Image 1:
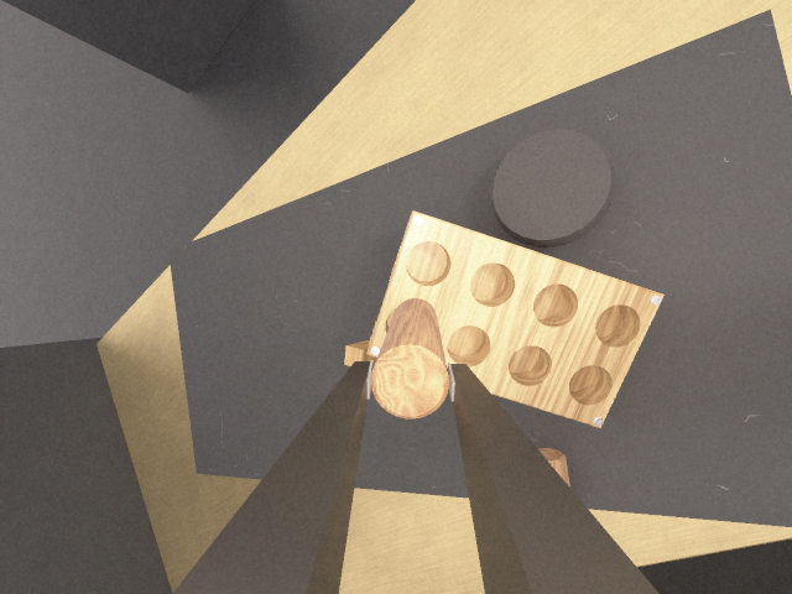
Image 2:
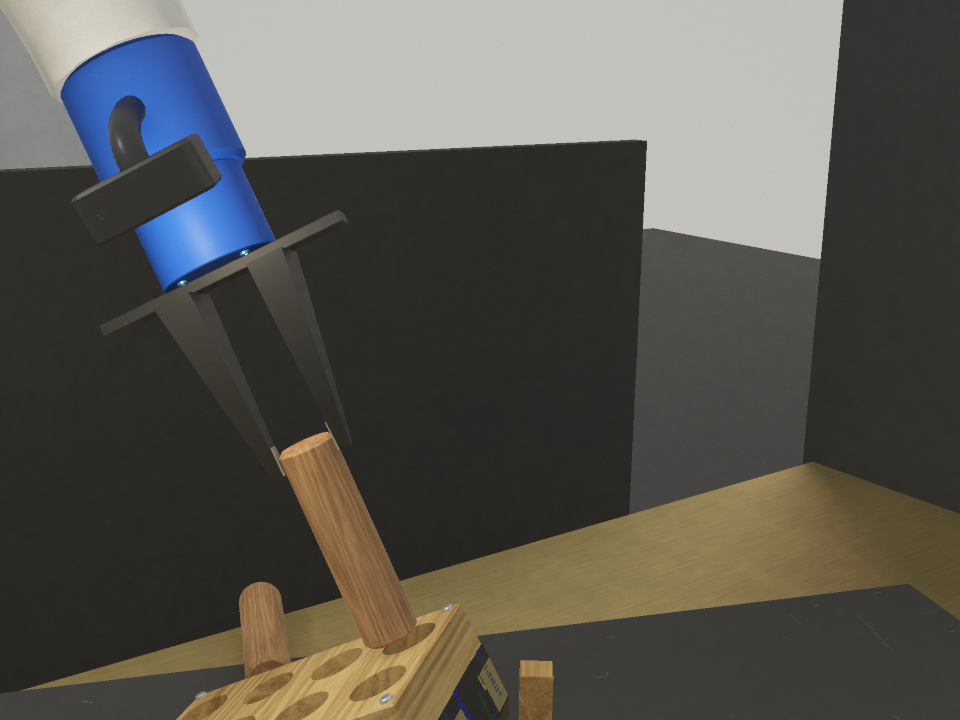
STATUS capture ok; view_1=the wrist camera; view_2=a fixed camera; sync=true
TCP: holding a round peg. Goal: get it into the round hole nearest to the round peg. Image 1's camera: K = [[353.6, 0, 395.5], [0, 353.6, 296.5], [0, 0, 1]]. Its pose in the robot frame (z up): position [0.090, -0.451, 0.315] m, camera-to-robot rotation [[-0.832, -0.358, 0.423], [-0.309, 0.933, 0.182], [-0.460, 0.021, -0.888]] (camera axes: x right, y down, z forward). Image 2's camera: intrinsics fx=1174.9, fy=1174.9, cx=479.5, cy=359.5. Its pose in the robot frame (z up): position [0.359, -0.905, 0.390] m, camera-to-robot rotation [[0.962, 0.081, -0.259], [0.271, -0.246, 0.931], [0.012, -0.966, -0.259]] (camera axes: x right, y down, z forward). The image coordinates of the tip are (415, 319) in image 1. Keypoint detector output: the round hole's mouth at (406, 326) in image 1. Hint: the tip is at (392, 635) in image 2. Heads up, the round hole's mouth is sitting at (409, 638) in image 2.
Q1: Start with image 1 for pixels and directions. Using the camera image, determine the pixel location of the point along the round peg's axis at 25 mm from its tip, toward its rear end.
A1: (414, 328)
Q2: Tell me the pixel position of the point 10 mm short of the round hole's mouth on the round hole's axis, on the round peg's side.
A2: (407, 330)
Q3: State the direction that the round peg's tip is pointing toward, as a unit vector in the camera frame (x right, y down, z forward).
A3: [0.07, -0.16, 0.98]
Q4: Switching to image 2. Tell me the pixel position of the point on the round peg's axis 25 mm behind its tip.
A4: (372, 592)
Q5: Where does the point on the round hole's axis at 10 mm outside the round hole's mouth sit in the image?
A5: (400, 621)
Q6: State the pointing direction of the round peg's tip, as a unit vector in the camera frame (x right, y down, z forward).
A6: [0.39, 0.91, 0.14]
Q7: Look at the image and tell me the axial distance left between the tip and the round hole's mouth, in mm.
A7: 7.2
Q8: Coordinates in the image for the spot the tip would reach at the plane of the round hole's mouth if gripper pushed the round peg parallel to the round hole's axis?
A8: (398, 648)
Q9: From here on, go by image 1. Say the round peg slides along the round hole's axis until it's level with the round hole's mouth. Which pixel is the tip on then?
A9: (415, 316)
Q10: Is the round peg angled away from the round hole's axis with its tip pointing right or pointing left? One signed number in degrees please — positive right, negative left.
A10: 3.0
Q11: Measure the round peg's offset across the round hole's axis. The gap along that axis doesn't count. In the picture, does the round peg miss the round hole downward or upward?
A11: It misses upward in the picture.
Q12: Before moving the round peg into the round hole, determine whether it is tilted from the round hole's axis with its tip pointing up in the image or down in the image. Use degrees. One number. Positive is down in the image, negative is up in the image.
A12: 1.4
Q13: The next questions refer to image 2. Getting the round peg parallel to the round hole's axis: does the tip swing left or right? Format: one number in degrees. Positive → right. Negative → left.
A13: 2.6
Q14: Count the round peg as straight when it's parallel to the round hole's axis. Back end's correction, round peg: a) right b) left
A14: b
